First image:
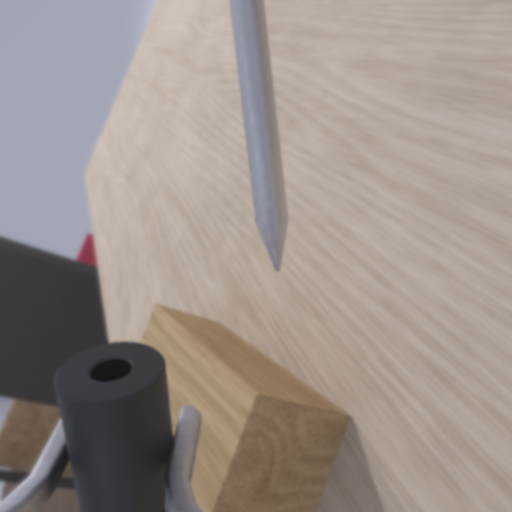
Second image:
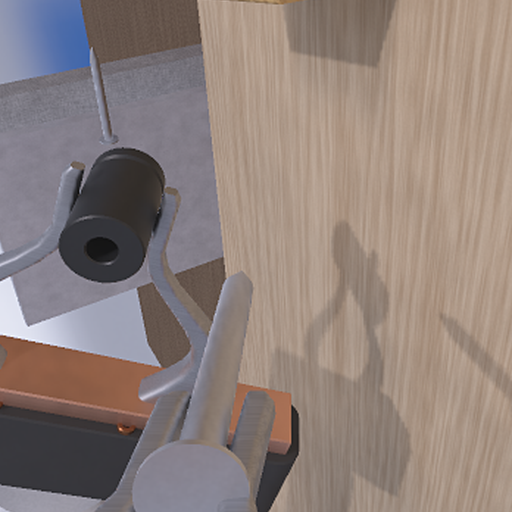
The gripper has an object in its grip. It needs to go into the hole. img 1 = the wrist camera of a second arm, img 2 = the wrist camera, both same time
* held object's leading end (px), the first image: (277, 271)
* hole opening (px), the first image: (110, 368)
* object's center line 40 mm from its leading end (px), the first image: (251, 40)
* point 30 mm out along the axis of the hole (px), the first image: (84, 194)
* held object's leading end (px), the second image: (241, 272)
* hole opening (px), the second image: (101, 251)
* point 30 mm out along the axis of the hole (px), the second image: (66, 345)
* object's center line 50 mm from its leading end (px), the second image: (214, 394)
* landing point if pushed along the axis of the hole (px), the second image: (244, 239)
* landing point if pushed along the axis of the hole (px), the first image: (278, 329)
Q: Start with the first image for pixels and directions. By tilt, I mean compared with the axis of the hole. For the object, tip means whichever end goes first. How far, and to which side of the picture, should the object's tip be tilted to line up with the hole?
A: 3° to the left
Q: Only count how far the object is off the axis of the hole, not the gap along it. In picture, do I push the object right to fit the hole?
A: No
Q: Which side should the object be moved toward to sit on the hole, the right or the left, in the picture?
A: left
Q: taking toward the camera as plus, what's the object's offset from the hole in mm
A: -7.7 mm
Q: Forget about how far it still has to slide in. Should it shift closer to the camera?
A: Yes
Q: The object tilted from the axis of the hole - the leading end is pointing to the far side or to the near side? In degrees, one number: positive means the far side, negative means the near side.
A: -16
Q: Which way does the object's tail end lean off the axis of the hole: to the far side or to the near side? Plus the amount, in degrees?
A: far side, 16°
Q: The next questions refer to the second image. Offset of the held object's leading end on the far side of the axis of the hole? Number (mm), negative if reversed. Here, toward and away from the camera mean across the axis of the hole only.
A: -10.7
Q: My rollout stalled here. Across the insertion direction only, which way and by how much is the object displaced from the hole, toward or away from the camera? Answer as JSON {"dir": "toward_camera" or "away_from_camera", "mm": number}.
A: {"dir": "toward_camera", "mm": 10.7}
